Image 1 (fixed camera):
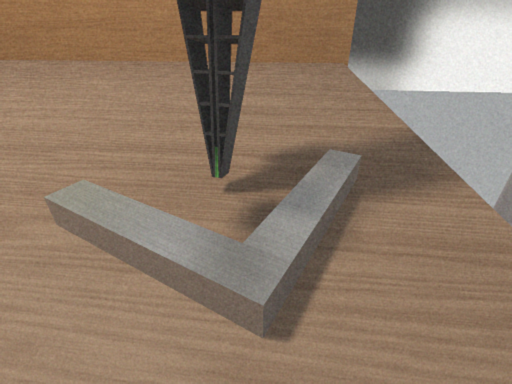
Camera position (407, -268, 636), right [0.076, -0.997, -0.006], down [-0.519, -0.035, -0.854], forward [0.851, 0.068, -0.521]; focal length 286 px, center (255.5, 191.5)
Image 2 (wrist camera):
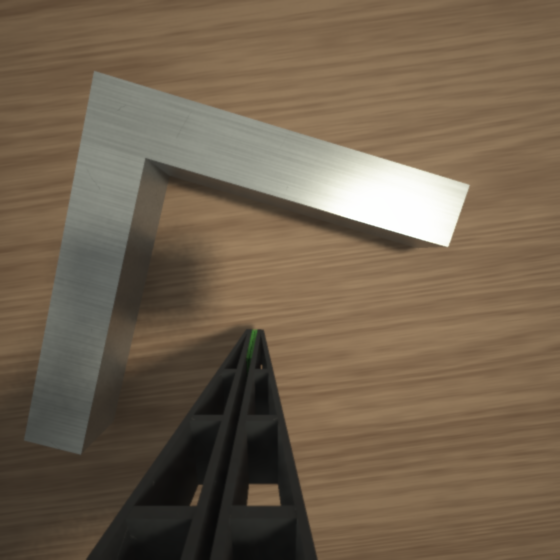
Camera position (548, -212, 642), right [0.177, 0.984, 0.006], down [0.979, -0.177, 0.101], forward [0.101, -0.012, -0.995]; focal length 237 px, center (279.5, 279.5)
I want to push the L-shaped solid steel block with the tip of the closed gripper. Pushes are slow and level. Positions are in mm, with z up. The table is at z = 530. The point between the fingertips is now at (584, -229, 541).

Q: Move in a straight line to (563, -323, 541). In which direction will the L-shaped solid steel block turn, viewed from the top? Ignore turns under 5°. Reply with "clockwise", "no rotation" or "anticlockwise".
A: clockwise

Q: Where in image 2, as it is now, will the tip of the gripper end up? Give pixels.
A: (32, 335)

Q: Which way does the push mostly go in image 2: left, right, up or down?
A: left
